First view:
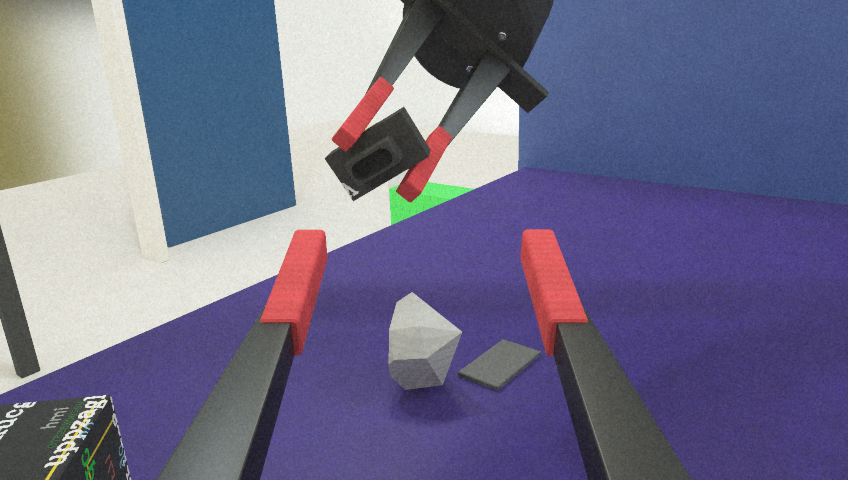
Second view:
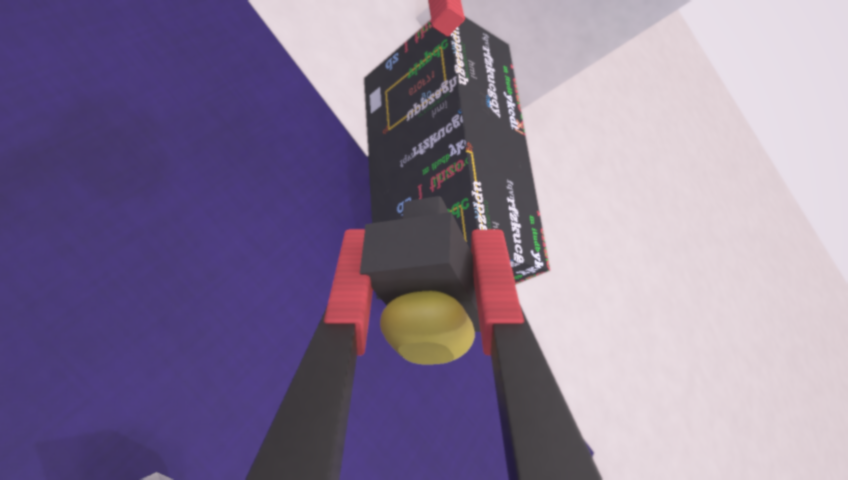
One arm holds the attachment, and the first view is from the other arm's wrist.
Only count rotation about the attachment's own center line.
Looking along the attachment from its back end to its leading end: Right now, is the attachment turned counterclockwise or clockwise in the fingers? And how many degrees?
18° counterclockwise

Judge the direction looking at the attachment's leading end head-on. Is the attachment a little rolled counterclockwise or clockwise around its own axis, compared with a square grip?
clockwise

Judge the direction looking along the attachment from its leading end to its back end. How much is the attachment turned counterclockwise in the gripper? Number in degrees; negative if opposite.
-18
